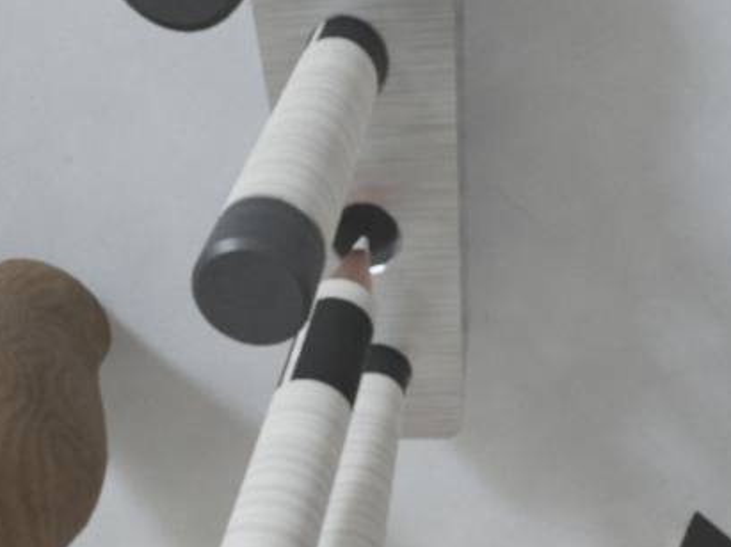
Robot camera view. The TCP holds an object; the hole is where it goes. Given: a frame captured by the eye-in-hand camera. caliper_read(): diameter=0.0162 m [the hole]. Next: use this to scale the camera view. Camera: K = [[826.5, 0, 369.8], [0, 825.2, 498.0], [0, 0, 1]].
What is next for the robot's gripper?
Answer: Swing the object's rear end 2° right and 8° closer to the camera, pivoting on its leading end. Then guide it straight in.
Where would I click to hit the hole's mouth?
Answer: [364, 238]
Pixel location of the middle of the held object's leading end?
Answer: [364, 240]
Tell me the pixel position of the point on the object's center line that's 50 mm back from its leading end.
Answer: [316, 395]
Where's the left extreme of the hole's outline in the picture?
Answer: [329, 229]
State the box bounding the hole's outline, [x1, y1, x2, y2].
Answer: [329, 204, 399, 270]
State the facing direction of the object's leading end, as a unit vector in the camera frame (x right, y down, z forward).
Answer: [0.18, -0.79, 0.59]
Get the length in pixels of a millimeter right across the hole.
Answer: 4.4
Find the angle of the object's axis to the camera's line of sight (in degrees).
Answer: 37°
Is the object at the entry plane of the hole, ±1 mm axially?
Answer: Yes
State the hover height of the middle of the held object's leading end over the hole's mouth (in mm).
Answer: 0.3 mm
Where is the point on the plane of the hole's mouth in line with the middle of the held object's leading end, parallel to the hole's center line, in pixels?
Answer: [364, 239]
